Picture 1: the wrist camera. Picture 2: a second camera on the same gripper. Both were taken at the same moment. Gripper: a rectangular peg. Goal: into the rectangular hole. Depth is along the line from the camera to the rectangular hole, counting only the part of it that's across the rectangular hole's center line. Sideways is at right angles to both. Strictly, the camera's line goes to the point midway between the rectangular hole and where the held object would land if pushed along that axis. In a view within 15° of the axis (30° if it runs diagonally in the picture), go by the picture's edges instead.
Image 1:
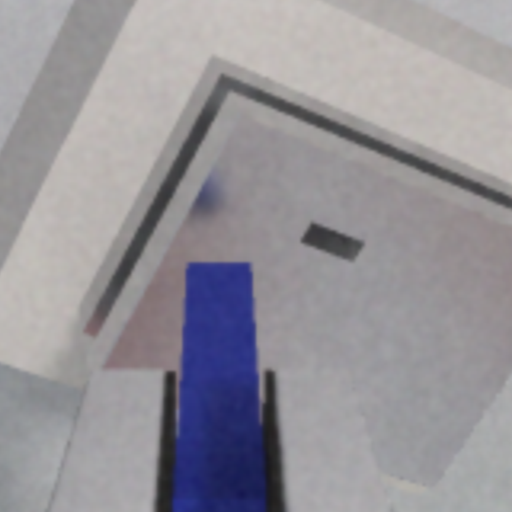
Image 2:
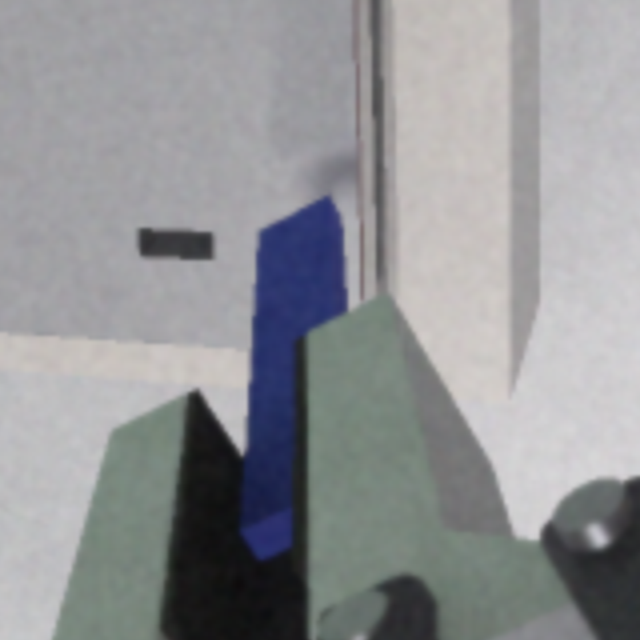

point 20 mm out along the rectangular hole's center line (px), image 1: (367, 309)
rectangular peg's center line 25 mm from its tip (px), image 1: (219, 344)
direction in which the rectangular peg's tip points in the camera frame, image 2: [0.00, -0.27, 0.96]
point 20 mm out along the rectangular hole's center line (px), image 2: (124, 299)
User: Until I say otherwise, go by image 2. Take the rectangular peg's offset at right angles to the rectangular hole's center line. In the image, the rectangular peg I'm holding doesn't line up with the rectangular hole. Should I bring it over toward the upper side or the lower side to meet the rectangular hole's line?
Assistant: lower
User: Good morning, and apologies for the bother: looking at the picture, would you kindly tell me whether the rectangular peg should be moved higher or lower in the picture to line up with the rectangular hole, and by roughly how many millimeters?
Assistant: Lower, by 8 mm
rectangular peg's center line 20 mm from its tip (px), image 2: (300, 292)
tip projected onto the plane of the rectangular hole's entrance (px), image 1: (206, 238)
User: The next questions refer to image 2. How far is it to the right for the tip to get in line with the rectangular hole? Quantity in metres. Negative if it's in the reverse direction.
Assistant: -0.019
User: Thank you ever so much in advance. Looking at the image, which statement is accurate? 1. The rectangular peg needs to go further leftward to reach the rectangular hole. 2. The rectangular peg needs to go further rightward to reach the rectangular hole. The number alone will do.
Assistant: 1
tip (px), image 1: (219, 273)
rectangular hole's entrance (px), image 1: (332, 242)
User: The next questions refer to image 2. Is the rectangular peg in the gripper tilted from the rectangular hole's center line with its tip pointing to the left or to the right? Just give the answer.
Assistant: left
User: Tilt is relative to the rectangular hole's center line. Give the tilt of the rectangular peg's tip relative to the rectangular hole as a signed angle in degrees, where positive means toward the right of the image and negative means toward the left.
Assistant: -13°
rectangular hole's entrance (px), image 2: (175, 244)
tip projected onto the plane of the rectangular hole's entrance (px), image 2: (320, 197)
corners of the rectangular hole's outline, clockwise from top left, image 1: (311, 221), (365, 242), (353, 262), (299, 242)
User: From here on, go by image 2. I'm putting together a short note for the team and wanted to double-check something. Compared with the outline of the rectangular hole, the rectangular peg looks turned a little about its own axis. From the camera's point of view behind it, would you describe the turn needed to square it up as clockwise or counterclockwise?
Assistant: Clockwise
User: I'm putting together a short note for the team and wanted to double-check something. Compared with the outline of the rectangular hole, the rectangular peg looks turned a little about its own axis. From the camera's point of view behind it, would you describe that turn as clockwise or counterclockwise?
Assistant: Counterclockwise
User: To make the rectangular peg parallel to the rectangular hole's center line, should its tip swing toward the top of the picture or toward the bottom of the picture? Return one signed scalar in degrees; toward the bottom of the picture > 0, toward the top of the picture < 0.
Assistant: 3
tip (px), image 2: (300, 224)
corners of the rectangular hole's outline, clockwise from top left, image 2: (137, 228), (212, 231), (214, 260), (139, 256)
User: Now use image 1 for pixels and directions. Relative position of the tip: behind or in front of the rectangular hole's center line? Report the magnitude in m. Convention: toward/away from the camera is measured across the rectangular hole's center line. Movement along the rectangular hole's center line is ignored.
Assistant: 0.010 m in front
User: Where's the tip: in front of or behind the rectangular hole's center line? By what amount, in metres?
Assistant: 0.010 m in front
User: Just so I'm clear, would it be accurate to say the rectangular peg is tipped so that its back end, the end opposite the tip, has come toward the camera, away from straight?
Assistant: Yes
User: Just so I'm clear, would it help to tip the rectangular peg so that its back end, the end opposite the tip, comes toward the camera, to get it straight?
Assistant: No
